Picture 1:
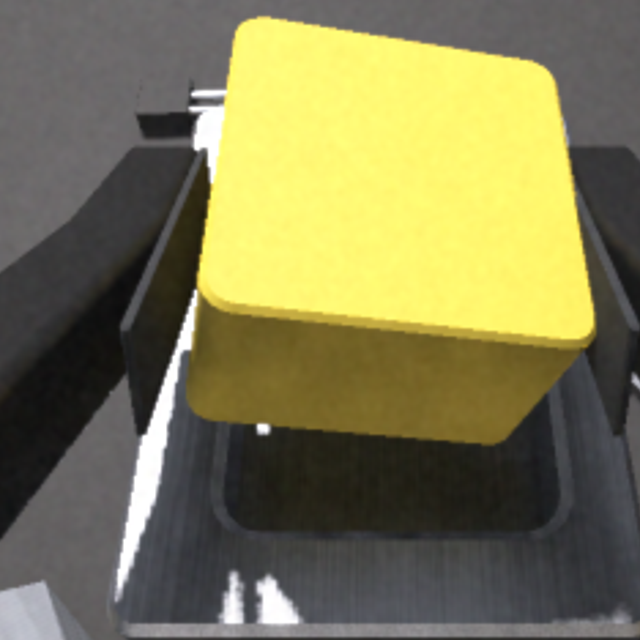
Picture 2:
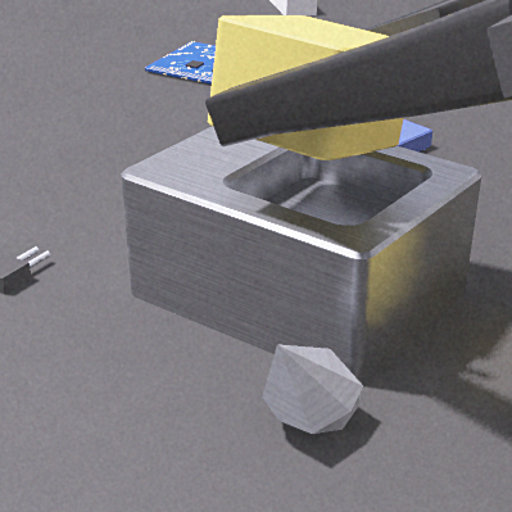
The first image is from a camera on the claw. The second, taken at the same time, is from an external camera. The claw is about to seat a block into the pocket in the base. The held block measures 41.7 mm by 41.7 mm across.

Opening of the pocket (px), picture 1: (390, 366)
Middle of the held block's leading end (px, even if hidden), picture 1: (356, 287)
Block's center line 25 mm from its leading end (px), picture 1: (398, 179)
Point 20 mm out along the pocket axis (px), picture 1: (392, 295)
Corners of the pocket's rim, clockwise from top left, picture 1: (249, 237), (529, 237), (567, 528), (216, 528)
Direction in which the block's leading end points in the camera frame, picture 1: [-0.22, 0.61, 0.76]
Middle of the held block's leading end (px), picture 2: (304, 135)
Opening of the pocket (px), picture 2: (328, 176)
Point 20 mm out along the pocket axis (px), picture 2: (331, 108)
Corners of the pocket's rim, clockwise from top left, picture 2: (220, 182), (308, 134), (434, 170), (352, 226)
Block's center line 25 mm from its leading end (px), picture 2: (319, 42)
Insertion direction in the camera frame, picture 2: [-0.01, 0.77, 0.63]
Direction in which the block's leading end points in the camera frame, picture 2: [-0.15, 0.86, 0.49]
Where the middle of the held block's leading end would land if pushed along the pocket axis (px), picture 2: (303, 177)
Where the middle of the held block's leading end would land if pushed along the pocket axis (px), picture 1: (357, 331)
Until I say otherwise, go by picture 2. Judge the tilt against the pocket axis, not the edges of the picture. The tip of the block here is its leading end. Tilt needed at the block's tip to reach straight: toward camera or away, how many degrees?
Away, 10°
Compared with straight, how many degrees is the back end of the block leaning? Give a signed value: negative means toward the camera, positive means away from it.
+10°
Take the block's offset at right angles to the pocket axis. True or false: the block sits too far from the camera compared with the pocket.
False
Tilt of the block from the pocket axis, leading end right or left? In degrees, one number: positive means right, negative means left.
-7
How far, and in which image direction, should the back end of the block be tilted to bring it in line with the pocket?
7° to the left
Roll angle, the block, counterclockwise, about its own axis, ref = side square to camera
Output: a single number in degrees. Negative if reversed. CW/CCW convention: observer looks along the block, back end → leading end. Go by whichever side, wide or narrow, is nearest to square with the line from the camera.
-32
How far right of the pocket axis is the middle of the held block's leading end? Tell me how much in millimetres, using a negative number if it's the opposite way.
-7.4
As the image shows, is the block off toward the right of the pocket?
No
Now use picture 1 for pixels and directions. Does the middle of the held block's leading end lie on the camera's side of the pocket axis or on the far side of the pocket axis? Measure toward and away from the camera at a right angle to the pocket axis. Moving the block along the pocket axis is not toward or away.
Far side
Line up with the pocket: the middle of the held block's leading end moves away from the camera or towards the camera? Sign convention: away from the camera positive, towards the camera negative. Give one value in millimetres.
-5.7
